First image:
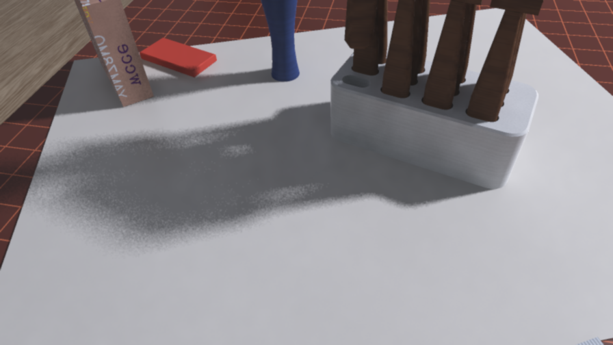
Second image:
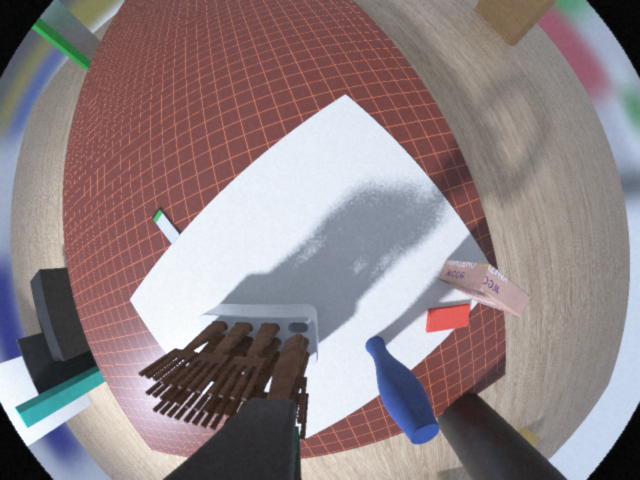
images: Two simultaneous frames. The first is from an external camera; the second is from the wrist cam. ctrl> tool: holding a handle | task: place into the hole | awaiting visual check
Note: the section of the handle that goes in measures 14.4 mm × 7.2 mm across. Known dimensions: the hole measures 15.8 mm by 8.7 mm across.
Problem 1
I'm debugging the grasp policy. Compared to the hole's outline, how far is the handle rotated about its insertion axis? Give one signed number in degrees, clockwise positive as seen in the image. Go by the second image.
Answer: -31°
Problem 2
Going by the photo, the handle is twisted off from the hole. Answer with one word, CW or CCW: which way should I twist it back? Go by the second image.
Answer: CW
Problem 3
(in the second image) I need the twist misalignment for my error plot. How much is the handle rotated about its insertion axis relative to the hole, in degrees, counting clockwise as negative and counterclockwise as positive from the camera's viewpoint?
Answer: 31°
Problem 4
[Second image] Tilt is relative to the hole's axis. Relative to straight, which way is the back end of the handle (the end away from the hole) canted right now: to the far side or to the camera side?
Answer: Far side
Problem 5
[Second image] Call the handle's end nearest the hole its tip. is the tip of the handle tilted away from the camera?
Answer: no
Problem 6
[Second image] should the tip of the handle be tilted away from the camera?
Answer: yes
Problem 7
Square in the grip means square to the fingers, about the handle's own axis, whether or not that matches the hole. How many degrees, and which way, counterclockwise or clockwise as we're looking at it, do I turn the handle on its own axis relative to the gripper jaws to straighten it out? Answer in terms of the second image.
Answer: 31 degrees clockwise
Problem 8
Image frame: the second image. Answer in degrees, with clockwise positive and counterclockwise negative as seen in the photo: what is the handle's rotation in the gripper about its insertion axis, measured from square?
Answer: -31°
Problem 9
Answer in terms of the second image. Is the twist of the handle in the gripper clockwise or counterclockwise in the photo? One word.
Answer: counterclockwise
